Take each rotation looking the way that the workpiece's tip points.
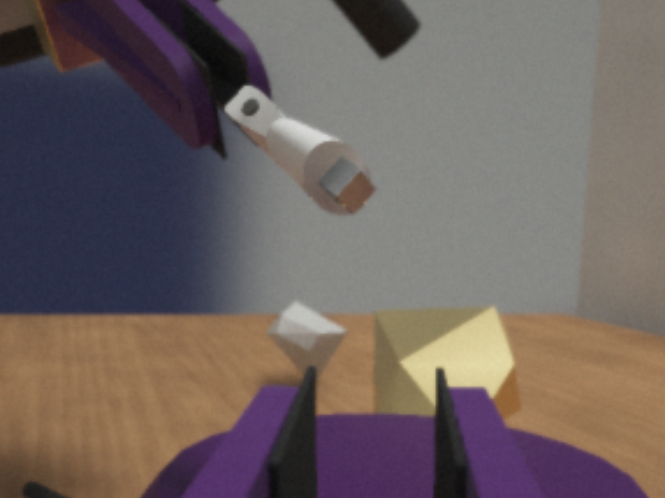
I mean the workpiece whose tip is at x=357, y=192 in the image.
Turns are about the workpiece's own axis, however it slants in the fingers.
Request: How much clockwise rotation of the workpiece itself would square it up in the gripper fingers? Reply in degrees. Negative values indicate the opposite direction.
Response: -29
